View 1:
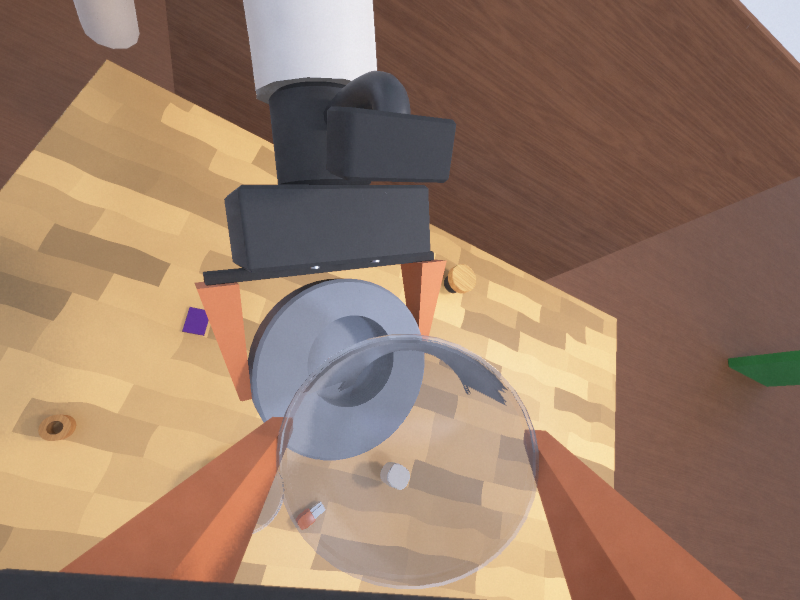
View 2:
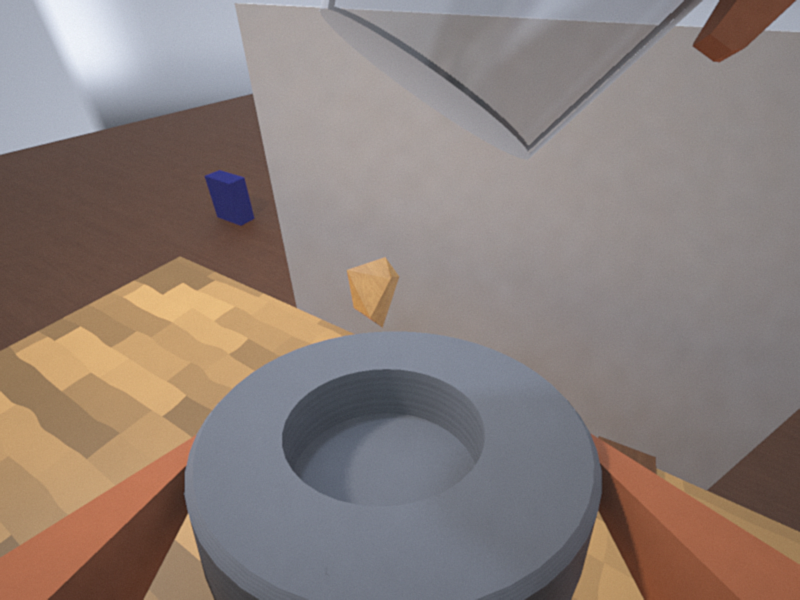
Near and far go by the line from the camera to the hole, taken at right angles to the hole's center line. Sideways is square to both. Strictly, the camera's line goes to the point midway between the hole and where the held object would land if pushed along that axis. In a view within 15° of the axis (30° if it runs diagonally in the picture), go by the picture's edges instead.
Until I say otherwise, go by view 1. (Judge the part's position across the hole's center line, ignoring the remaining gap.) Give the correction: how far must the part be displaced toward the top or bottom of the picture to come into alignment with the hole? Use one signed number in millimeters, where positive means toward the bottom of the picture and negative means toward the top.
-7.1 mm

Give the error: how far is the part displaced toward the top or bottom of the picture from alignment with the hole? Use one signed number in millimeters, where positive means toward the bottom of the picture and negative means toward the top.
+7.1 mm

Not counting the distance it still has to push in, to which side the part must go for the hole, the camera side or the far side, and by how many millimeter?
To the far side, 6.7 mm.

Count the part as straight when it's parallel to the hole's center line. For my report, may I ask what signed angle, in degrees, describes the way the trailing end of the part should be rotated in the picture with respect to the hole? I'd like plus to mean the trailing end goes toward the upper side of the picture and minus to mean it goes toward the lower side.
+17°

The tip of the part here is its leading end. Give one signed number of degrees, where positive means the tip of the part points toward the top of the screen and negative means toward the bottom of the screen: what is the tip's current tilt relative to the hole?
17

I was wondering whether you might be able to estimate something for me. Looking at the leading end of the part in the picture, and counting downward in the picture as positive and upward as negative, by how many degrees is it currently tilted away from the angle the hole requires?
-17°

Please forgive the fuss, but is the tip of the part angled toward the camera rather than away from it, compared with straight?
No
